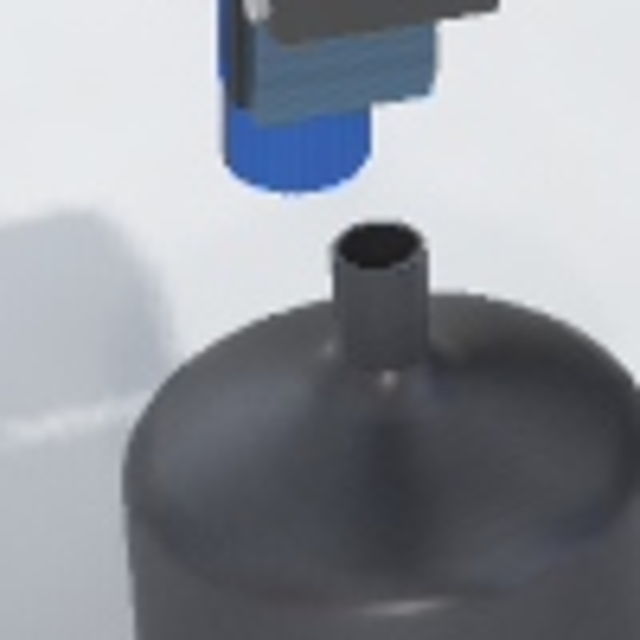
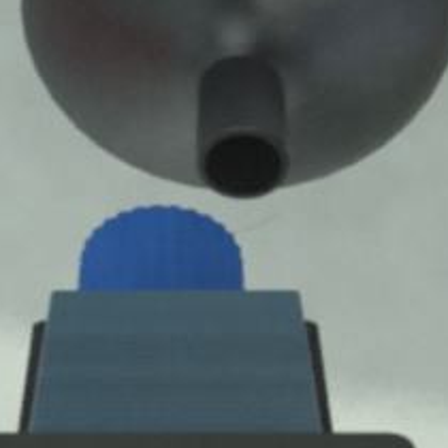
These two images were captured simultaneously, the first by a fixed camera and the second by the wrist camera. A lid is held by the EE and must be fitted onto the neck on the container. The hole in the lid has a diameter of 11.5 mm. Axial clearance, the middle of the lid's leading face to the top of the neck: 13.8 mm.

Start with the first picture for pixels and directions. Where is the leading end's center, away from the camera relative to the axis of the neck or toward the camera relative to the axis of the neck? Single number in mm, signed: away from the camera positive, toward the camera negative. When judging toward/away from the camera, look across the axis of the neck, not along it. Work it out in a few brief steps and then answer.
The first picture: leading end at (295, 150), neck at (378, 246)
The second picture: leading end at (161, 262), neck at (243, 165)
Let g be the gap along the axis, d the offset away from the first picture's camera, and s the offset to the right in the first picture
s ≈ -7.8 mm
In the first picture it looks 10.5 mm out along the axis: 0.82 g + 0.57 d = 10.5
In the second picture it looks 8.7 mm out along the axis: 0.67 g - 0.72 d + 0.2 s = 8.7
Solving: g = 13.8 mm, d = -1.4 mm
Answer: -1.4
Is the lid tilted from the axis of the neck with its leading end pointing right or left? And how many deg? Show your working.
Leading end at (295, 150)
10 mm back along its center line: (294, 71)
If it were straight, that would be at (289, 69)
The difference has a component of 4.9 px right
At about 9.92 px/mm, that's 4.9 / 9.92 = 0.5 mm
Its back end leans asin(0.5 / 10) = 3° that way, so its leading end points left
Answer: Left, 3°
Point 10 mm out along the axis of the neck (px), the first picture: (373, 167)
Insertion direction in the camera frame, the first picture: [-0.02, 0.87, 0.50]
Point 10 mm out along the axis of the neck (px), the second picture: (245, 236)
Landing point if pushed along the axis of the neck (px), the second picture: (168, 161)
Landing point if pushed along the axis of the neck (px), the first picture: (303, 260)
